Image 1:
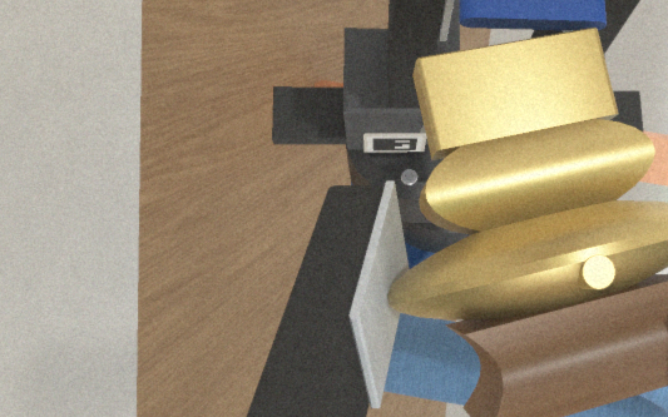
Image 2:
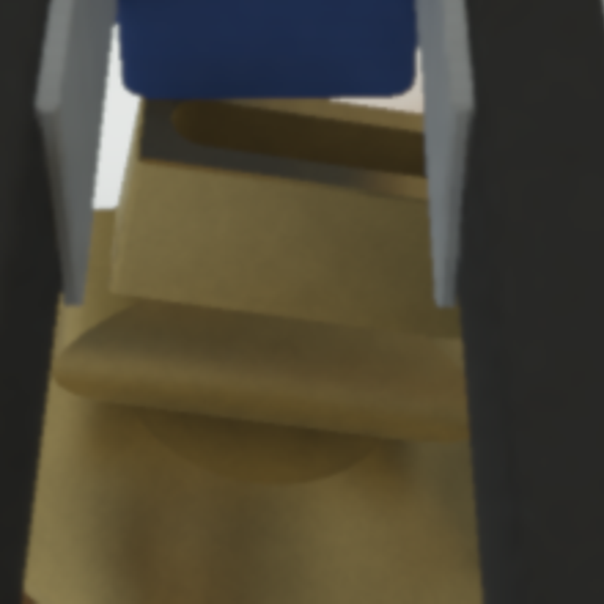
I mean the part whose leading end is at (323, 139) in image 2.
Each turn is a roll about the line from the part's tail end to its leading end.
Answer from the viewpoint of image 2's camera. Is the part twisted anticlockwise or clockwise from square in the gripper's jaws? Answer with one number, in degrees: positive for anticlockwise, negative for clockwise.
14

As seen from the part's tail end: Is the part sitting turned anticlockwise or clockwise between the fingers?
clockwise
